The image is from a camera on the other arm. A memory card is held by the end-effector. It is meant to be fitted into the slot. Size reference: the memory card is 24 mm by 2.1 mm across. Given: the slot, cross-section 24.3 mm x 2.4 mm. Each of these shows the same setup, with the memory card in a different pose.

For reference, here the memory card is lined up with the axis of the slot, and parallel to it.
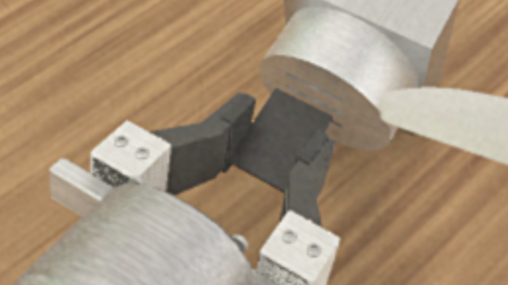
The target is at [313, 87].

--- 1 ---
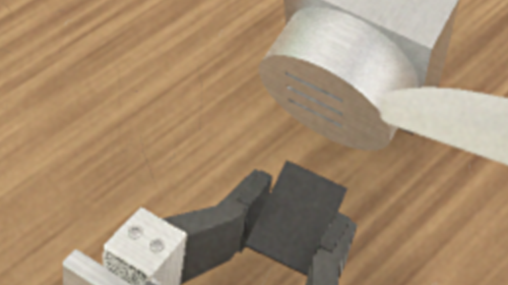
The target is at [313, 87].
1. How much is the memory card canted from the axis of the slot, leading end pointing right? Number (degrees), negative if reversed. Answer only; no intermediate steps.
-6
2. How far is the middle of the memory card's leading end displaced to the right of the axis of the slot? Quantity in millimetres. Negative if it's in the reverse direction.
17.1
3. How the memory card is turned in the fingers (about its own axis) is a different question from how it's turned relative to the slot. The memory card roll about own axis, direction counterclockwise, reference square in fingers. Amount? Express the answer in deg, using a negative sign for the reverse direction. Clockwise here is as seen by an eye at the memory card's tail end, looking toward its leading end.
-8
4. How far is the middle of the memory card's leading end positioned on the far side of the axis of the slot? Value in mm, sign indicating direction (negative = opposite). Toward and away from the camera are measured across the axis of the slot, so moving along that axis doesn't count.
4.7
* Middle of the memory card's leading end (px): [316, 174]
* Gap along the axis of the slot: 25.7 mm

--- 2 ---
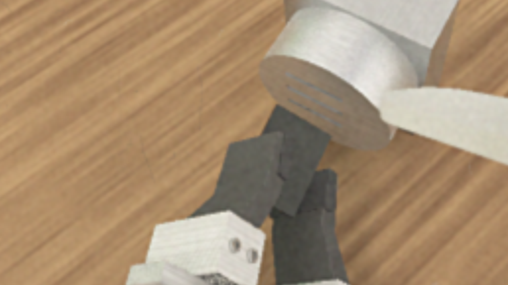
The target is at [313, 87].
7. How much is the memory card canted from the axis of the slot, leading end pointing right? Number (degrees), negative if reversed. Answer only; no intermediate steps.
-6
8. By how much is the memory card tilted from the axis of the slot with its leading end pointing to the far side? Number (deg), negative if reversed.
-8
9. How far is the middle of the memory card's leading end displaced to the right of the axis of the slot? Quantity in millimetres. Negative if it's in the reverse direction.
3.4
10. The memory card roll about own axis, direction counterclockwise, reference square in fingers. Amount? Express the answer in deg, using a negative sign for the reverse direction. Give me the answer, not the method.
28
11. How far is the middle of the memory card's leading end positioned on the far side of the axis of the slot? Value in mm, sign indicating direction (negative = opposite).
5.7
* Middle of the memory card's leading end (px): [304, 120]
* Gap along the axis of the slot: 10.6 mm

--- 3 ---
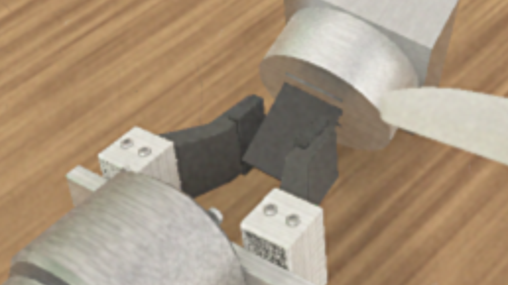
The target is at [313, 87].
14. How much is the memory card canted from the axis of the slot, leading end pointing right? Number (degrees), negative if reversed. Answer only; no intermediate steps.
-4
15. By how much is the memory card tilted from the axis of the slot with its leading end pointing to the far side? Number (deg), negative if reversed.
-9
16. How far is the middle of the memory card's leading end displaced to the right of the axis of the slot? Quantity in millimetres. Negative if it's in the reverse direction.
1.8
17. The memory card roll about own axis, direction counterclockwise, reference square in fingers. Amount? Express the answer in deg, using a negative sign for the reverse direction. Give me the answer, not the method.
-20
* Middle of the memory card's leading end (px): [313, 96]
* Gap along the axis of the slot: 3.3 mm

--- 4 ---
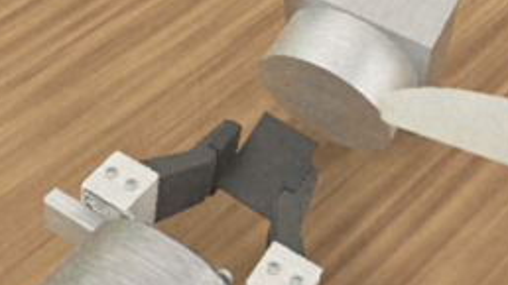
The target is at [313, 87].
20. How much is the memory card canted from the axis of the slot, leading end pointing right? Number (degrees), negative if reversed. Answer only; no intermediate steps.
1
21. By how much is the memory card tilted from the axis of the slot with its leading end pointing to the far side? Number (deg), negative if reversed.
-9
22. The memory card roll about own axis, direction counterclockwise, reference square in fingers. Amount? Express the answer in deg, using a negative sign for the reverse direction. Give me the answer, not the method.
0
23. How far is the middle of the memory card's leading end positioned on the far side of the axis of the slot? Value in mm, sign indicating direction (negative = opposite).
12.8
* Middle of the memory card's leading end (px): [291, 127]
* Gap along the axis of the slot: 12.9 mm
